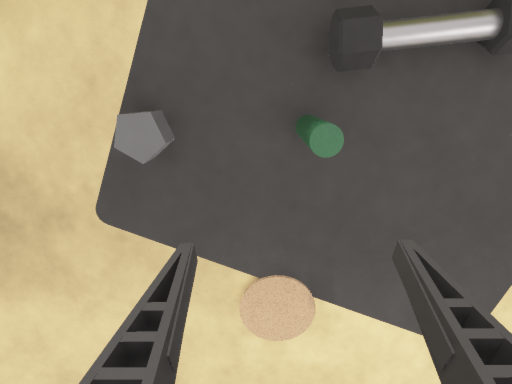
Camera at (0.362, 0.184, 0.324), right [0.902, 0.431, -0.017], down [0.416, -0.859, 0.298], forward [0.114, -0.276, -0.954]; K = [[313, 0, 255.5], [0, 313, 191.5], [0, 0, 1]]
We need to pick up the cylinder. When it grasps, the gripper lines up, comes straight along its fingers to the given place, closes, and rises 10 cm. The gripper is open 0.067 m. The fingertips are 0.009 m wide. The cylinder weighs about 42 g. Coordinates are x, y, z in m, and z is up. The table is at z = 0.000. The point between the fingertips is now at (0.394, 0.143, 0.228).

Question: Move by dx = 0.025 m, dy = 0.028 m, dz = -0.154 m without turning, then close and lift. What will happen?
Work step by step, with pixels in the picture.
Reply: Open fingertips: (277, 142) and (362, 140)
Their height above the table: 0.074 m
Way in: clear.
The fingers overlap it by 0.025 m from their tips.
Width at the pads: 0.023 m
Once gripped, the pads press on it head-on.
Weight: about 42 g
Center of mass: (315, 132)
The pads can hold that.
Answer: It's held firmly, and lifts cleanly.

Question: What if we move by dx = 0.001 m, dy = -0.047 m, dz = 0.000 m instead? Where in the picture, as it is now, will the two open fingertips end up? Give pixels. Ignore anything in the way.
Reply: (151, 350) and (327, 349)

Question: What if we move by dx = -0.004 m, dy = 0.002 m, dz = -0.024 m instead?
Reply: (200, 215) and (364, 212)

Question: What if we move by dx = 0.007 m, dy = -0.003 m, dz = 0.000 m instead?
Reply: (211, 266) and (406, 263)

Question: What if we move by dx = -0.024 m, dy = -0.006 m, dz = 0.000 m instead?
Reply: (124, 239) and (323, 235)

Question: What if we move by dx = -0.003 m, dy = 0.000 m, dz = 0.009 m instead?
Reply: (180, 262) and (397, 258)

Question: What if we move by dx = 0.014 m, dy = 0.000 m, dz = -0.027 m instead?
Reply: (237, 234) and (395, 231)

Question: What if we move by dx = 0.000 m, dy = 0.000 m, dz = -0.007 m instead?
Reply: (200, 242) and (385, 239)

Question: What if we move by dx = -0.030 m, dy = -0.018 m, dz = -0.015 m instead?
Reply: (115, 240) and (287, 237)
